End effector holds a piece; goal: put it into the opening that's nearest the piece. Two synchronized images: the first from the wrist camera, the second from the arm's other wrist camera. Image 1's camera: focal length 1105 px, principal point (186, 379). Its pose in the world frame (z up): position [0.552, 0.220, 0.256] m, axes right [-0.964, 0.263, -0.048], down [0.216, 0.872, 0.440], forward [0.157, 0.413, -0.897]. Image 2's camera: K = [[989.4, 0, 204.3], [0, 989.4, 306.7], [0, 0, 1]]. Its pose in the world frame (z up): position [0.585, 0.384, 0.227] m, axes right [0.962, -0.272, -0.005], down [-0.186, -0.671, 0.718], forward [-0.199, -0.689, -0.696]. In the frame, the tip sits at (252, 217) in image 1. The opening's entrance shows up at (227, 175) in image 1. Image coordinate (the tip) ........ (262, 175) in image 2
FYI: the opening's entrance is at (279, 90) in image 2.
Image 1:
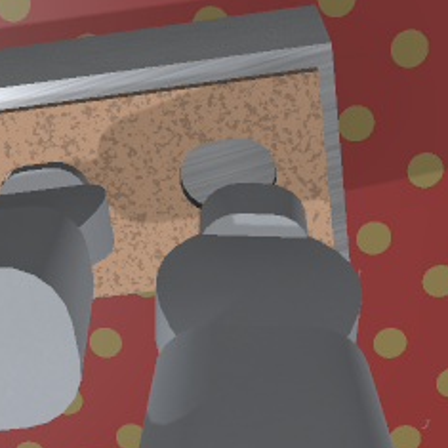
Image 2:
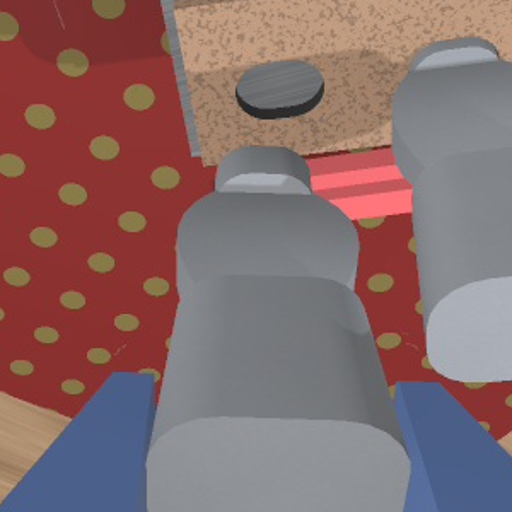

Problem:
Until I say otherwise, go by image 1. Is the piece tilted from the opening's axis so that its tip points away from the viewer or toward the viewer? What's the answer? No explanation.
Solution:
Toward

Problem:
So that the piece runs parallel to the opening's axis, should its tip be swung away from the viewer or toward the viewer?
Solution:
Away

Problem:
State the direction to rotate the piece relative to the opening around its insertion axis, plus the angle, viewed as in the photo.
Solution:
counterclockwise, 9.6°

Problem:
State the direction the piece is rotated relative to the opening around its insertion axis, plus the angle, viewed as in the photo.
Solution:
clockwise, 9.6°

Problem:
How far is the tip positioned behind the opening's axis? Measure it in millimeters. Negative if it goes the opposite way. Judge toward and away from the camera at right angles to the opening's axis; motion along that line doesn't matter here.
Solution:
-0.6

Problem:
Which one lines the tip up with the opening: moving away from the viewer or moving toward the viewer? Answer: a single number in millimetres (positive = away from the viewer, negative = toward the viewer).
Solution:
0.6

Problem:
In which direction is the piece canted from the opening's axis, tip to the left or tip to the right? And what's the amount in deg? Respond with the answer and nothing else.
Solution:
1.1° left
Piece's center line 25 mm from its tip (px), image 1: (256, 299)
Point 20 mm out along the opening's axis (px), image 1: (226, 208)
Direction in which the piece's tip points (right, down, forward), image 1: [0.03, -0.59, 0.81]
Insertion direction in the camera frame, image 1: [0.05, -0.44, 0.90]
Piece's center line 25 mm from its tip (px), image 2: (265, 250)
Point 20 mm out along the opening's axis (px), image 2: (285, 151)
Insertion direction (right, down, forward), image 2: [0.01, -0.72, 0.70]
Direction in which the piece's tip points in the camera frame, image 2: [0.03, -0.59, 0.81]
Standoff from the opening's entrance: 26.4 mm
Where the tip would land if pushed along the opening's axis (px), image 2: (258, 93)
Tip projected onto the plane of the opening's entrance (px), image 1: (251, 172)

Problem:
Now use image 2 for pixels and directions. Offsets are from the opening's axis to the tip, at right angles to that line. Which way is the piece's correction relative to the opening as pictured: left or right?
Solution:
Right
